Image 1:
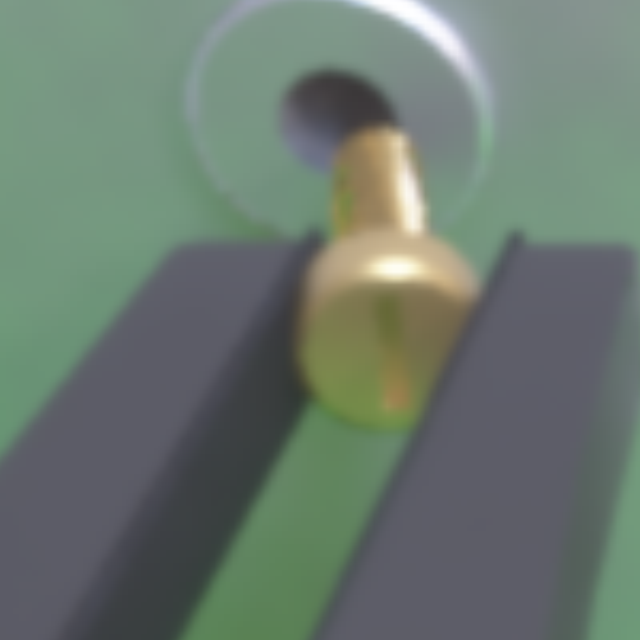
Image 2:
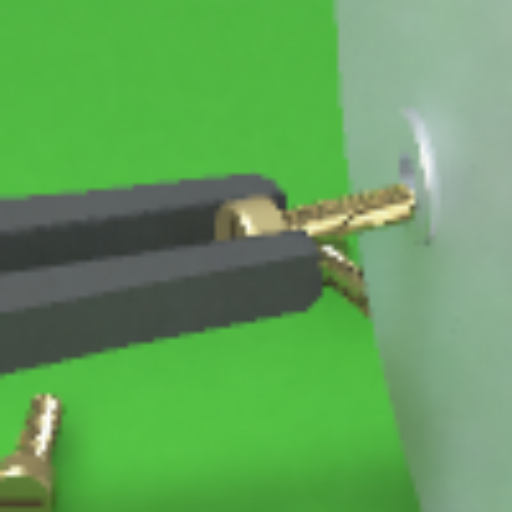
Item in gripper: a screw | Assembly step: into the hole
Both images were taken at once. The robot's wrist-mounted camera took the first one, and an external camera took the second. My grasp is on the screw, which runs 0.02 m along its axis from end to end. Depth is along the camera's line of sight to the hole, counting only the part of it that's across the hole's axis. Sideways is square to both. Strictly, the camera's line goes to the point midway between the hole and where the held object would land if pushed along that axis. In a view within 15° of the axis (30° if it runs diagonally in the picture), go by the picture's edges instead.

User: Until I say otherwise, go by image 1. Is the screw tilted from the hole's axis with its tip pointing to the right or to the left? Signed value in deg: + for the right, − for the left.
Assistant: -12
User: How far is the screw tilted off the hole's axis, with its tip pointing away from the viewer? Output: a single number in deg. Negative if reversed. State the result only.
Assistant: 13
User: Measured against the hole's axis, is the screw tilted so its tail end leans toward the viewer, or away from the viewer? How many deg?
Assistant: Toward, 13°
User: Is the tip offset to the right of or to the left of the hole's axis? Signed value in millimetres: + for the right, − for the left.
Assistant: 2
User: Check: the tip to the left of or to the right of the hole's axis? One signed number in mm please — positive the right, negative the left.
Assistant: 2
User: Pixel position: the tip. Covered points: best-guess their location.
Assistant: x=376, y=168
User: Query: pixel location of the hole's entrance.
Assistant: x=338, y=123
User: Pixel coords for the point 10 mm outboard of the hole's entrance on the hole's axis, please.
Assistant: x=275, y=223
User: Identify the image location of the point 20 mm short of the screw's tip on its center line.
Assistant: x=391, y=347
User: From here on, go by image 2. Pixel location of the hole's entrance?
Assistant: x=407, y=176
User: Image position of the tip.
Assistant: x=406, y=202
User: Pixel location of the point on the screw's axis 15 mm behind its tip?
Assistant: x=279, y=231
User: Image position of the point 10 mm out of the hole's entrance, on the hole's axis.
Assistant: x=312, y=190
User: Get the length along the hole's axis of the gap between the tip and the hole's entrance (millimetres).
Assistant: 1 mm
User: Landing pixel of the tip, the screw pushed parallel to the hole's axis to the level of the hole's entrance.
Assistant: x=412, y=201
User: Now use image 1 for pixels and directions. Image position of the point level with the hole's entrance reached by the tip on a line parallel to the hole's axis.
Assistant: x=380, y=162
